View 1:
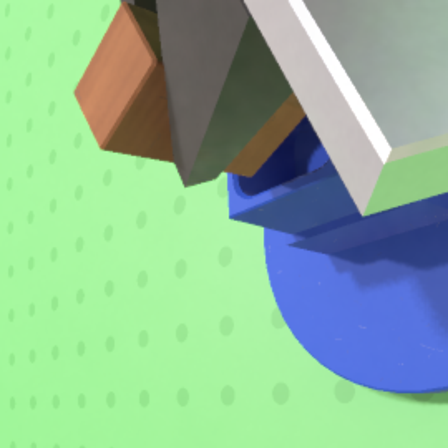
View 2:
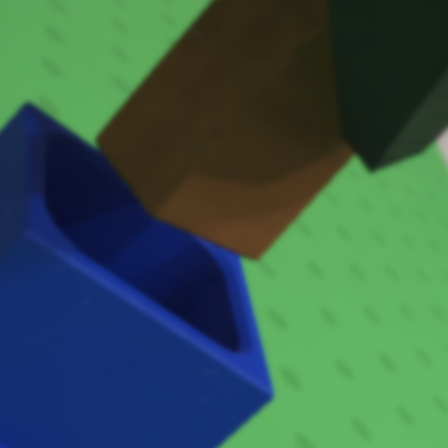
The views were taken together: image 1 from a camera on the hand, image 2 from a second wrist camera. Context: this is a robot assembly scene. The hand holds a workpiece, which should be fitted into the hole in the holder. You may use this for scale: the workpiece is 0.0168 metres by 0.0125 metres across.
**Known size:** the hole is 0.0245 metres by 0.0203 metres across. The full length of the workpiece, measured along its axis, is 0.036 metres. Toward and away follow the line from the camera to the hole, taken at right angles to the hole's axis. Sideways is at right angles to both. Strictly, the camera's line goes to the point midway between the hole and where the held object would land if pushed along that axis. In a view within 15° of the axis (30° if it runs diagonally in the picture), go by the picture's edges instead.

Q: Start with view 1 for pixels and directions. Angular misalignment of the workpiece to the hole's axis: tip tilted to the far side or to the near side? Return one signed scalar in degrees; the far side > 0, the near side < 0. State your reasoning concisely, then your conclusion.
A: If it were straight, the workpiece would be seen about 47° from end-on
It's seen about 42° from end-on
Its back end leans 47 - 42 = 5° to the near side, so its tip points to the far side
Final answer: 5
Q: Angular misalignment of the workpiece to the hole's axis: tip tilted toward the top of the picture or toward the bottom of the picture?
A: up
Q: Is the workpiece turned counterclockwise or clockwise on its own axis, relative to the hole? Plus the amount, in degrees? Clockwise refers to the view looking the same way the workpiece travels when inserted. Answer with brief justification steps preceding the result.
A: Across its tip, its midline runs from (239, 152) to (293, 85)
Matched to the hole, that would run from (234, 136) to (299, 103)
So it's rolled about 25° counterclockwise
Final answer: 25° counterclockwise
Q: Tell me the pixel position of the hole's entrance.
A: (279, 129)
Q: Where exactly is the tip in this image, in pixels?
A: (265, 120)
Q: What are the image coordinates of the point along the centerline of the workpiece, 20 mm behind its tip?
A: (186, 99)
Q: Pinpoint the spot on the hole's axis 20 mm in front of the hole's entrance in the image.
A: (201, 98)
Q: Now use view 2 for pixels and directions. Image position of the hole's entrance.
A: (148, 240)
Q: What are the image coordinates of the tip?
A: (175, 203)
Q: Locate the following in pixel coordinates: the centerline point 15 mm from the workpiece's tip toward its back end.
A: (278, 85)
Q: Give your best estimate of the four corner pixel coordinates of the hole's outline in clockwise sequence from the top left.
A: (49, 125), (225, 250), (252, 363), (51, 229)
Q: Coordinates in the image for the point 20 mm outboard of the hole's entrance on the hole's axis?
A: (293, 99)
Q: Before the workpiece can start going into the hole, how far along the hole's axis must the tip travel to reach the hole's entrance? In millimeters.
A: 4.8 mm
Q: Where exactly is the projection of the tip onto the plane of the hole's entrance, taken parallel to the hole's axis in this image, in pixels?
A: (142, 236)
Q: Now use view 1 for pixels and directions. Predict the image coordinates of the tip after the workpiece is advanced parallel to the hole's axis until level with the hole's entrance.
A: (282, 127)
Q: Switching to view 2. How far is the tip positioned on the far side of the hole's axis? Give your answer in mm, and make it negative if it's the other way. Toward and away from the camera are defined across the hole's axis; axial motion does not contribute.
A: -0.4
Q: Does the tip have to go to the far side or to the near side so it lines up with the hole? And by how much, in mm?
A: 0.4 mm to the far side
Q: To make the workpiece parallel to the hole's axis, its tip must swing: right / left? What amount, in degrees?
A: 4° left
